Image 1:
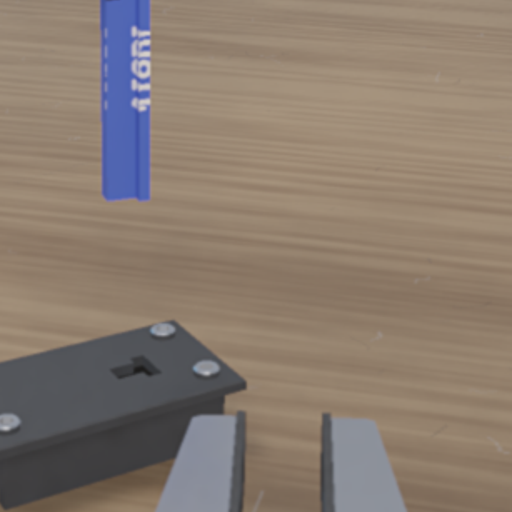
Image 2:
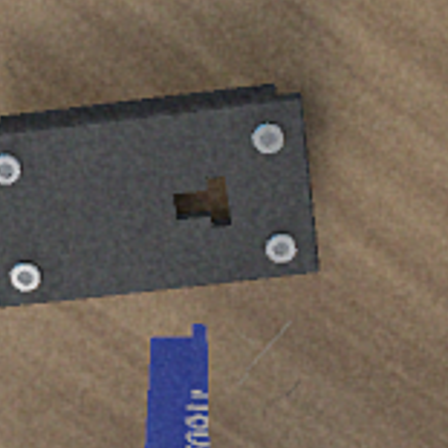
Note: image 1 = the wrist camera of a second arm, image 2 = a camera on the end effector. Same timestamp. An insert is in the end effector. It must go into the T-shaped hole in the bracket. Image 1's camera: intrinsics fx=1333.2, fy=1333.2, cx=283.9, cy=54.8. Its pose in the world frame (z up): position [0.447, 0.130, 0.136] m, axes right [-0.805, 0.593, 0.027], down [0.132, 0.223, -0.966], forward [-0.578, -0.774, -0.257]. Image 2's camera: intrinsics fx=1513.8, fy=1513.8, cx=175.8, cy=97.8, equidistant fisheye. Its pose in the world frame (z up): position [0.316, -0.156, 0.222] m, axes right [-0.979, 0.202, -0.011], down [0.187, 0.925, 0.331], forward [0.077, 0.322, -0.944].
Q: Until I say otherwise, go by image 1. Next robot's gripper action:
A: Turn the insert 8.4° counterclockwise, as seen from its tail end. Move the insert 1.5 mm right and 5.2 mm away from the camera. Then slide it straight in.
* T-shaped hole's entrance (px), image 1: (133, 369)
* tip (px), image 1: (124, 195)
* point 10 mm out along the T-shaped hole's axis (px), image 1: (132, 320)
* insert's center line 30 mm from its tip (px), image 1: (123, 31)
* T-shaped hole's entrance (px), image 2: (201, 204)
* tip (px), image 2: (178, 348)
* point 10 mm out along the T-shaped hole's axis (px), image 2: (201, 231)
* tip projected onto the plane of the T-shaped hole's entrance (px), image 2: (181, 231)
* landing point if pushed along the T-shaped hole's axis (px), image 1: (125, 383)

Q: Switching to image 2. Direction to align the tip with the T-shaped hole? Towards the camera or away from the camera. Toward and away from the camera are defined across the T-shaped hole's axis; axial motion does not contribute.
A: towards

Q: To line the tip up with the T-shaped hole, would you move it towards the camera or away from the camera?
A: towards

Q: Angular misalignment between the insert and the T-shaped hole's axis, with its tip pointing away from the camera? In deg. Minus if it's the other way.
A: 0.0
